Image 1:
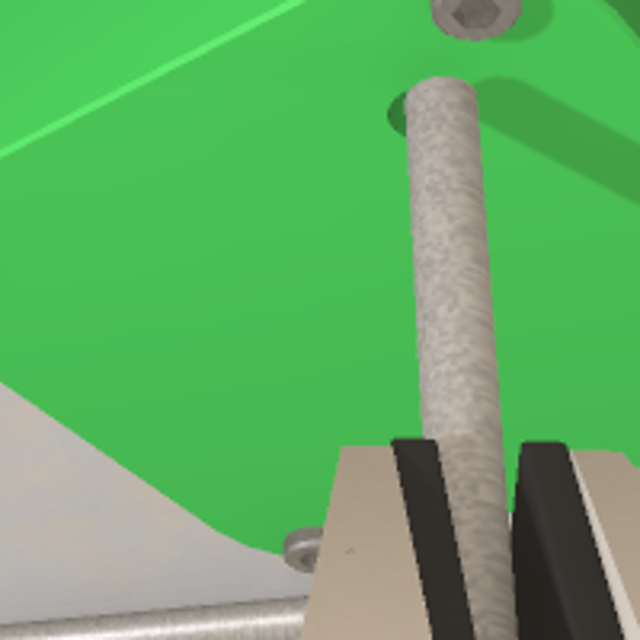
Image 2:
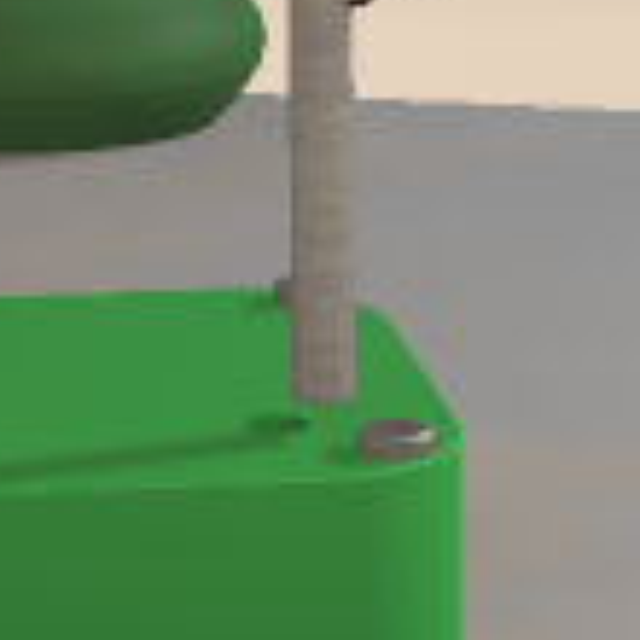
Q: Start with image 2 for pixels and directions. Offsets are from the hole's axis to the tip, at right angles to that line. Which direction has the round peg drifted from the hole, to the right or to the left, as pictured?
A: It has drifted to the right.
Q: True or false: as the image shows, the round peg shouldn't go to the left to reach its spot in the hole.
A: False
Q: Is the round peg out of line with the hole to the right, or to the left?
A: right
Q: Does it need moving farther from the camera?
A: Yes.
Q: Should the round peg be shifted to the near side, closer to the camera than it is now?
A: No
